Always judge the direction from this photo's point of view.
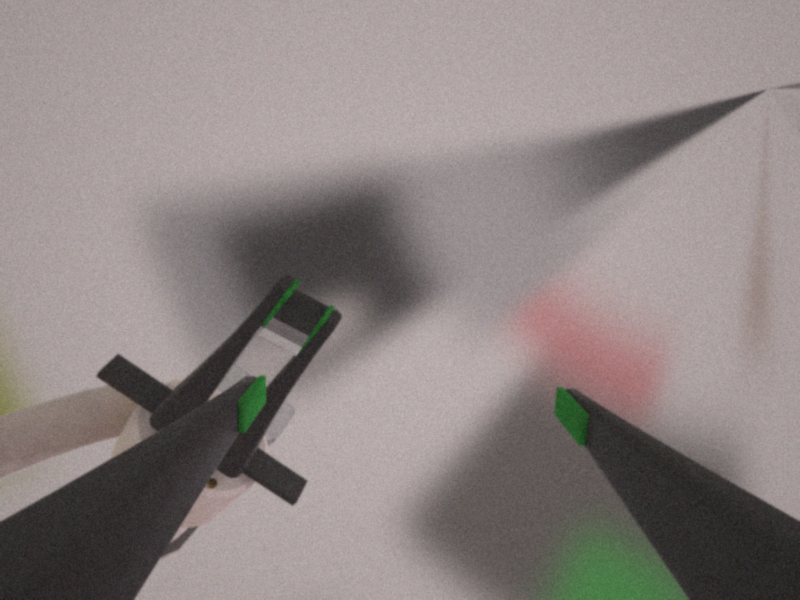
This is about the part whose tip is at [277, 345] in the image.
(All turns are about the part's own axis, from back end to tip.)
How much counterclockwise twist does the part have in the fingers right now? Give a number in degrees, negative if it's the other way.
13
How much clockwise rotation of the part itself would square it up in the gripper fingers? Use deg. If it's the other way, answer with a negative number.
13
